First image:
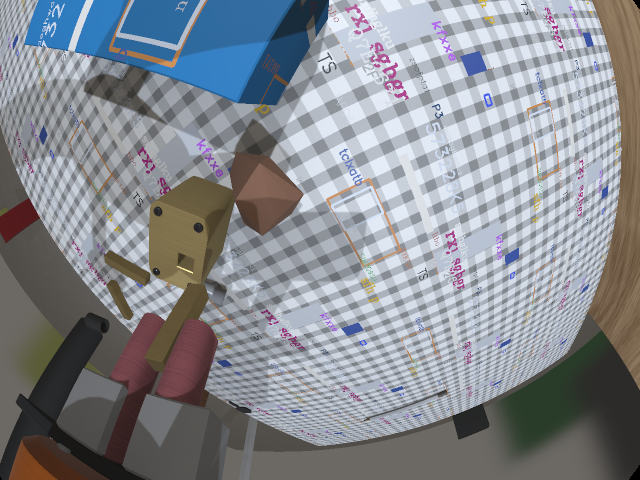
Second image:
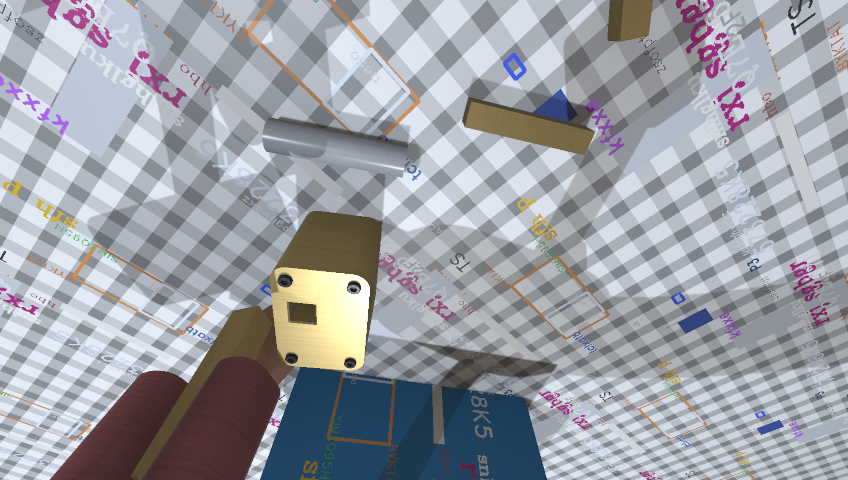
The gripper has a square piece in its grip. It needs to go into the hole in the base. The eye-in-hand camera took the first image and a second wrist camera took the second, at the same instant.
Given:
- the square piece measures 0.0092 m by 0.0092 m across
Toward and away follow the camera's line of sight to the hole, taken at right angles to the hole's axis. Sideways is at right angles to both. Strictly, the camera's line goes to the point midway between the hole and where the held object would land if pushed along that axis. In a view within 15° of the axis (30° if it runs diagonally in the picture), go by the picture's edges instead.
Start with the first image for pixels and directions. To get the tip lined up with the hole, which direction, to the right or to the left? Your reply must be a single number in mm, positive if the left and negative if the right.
14
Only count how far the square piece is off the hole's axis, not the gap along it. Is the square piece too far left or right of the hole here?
right
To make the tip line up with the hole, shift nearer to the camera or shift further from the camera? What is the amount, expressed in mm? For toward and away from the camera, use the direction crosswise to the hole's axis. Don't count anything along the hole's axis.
1 mm nearer
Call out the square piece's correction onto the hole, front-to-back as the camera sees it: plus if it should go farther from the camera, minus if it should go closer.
-1 mm
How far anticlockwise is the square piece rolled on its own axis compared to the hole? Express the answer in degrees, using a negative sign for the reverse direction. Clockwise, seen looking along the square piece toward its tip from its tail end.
23
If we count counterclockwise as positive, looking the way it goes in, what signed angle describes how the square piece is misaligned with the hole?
23°
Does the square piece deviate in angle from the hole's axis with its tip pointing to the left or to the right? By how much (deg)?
1° right
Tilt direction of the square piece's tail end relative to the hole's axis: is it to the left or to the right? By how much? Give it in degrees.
1° left
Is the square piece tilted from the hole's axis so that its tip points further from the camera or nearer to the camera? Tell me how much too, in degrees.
2° further
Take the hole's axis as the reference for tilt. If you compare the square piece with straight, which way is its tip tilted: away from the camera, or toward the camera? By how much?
Away from the camera, 2 degrees
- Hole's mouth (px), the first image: (185, 263)
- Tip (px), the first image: (199, 290)
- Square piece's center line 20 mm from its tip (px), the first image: (183, 317)
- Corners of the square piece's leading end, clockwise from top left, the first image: (189, 282), (204, 284), (209, 298), (194, 296)
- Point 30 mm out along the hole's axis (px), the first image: (158, 301)
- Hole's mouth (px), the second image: (302, 313)
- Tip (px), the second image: (253, 316)
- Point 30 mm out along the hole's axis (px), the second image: (271, 386)
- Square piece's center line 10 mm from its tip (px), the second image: (240, 341)
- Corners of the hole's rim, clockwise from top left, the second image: (288, 302), (315, 305), (315, 323), (289, 321)
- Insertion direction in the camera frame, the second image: [-0.03, -0.52, 0.85]
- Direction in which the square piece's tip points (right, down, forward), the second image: [-0.03, -0.55, 0.83]
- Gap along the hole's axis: 9 mm
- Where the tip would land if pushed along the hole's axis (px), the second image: (264, 298)
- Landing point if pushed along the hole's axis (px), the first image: (205, 279)
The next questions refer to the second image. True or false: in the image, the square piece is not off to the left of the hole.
False
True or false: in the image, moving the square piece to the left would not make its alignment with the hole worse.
False
